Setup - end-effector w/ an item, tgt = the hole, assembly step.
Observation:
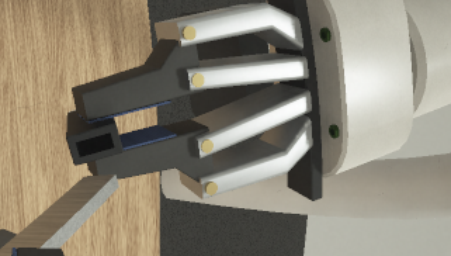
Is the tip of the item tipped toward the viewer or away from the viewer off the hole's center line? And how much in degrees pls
toward, 3°

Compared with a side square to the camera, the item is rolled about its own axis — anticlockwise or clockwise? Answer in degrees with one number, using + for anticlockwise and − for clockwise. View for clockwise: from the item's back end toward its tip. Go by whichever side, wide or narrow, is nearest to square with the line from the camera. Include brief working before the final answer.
Across its tip, its midline runs from (99, 175) to (103, 187)
Square to the camera, that would run from (96, 176) to (106, 186)
So it's rolled about 34° clockwise
So: -34

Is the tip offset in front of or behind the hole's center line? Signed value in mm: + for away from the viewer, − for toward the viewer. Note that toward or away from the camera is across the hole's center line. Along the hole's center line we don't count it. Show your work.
Tip at (101, 181), hole at (95, 145)
Gap along the axis ≈ 21.1 mm
Pushed straight in, it lands at (97, 156)
Its miss has a component of 11.7 px away from the viewer
Scale that way ≈ 3.16 px/mm
Offset = 11.7 / 3.16 = 3.7 mm
So: 3.7
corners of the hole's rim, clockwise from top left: (75, 142), (110, 132), (114, 147), (79, 157)
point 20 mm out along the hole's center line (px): (98, 167)
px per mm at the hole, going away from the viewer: 3.2
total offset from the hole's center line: 3.7 mm
